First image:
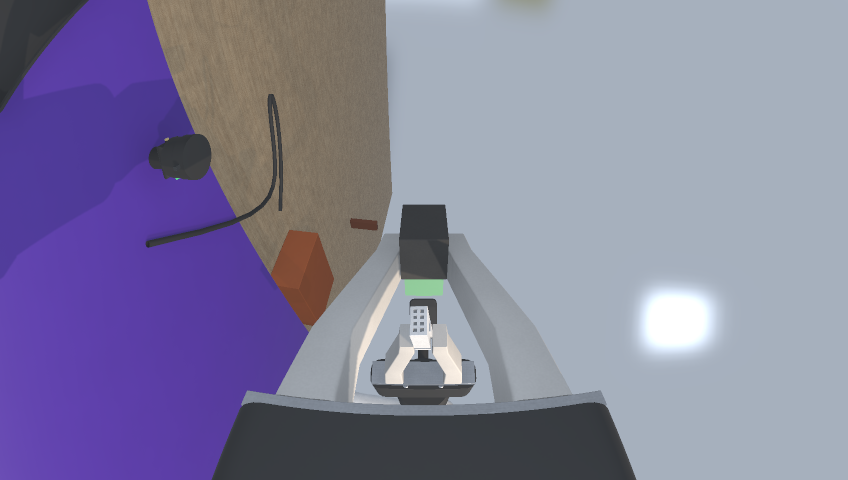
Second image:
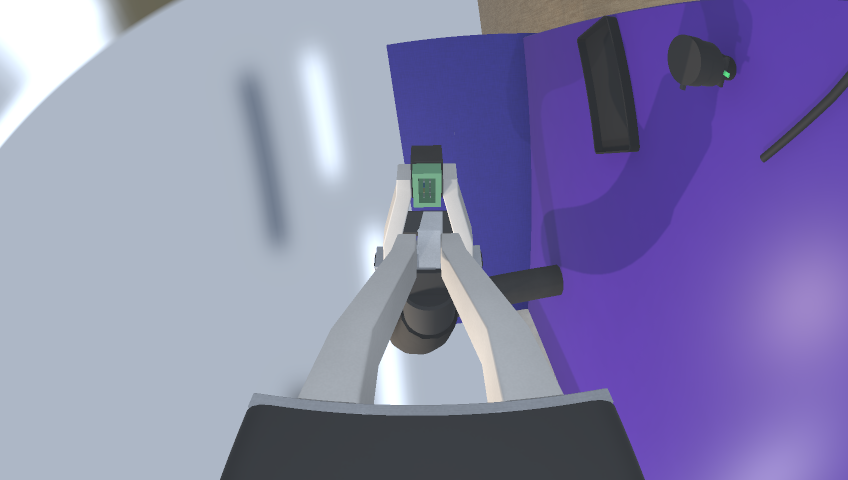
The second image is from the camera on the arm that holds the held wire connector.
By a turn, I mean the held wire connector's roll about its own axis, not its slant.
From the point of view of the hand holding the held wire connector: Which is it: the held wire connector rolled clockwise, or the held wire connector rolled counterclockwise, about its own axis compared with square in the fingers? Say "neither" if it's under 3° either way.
neither
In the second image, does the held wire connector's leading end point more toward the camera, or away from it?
away
